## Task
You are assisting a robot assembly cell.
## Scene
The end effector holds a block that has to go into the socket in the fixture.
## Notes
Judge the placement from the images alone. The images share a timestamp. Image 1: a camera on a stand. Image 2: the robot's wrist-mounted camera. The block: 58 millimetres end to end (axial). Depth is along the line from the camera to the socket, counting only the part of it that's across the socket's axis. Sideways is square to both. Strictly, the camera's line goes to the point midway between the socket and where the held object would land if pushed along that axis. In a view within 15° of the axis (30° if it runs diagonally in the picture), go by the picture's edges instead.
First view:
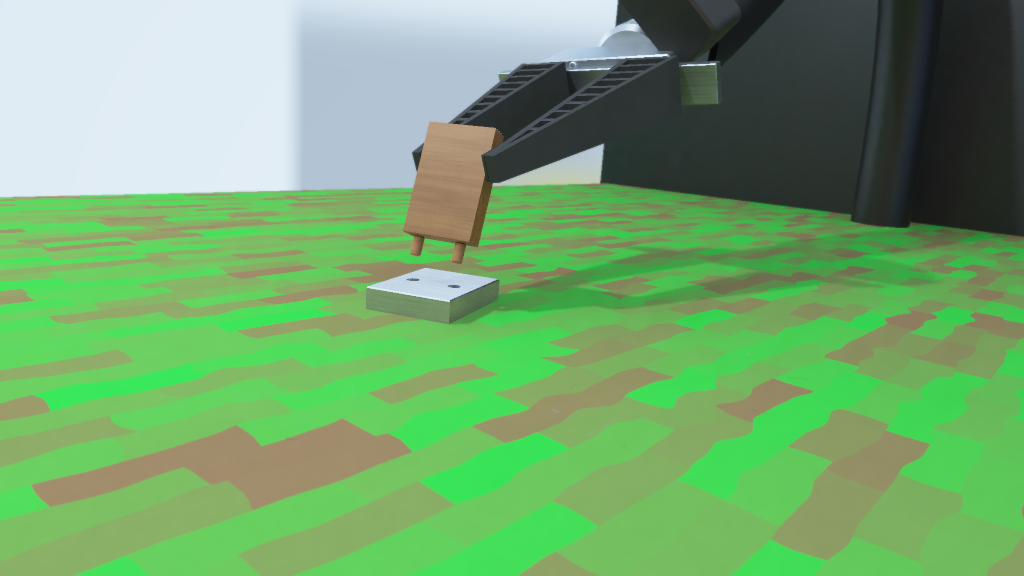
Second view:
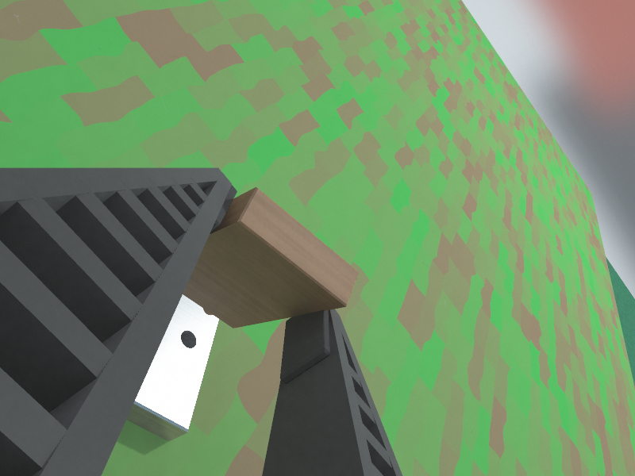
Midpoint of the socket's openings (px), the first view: (433, 283)
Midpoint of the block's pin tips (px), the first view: (435, 259)
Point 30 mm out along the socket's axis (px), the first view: (436, 214)
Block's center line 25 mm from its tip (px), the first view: (448, 202)
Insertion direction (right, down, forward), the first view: [-0.07, 0.97, 0.23]
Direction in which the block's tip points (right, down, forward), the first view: [-0.22, 0.97, -0.09]
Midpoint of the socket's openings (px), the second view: (162, 322)
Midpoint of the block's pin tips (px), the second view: (182, 289)
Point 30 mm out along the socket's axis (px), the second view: (226, 280)
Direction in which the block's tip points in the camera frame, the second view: [-0.63, 0.22, 0.75]
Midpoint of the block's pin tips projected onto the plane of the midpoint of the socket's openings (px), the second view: (159, 305)
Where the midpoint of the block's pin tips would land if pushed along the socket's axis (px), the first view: (434, 285)
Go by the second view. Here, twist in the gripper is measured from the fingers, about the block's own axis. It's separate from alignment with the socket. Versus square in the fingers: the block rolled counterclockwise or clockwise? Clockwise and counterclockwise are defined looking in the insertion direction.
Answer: Counterclockwise
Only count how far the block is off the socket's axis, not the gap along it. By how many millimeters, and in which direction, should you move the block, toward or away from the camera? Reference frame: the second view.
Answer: 2.8 mm toward the camera
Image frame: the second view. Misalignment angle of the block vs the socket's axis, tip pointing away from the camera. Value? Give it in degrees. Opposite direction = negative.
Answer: +19
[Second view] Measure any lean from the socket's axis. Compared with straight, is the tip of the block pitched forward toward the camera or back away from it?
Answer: The tip is pitched back away from the camera.
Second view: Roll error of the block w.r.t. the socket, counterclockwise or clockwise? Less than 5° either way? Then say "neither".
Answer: neither
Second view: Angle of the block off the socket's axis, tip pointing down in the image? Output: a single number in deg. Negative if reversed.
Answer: -8
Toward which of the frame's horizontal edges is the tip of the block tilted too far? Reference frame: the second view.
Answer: Toward the top edge
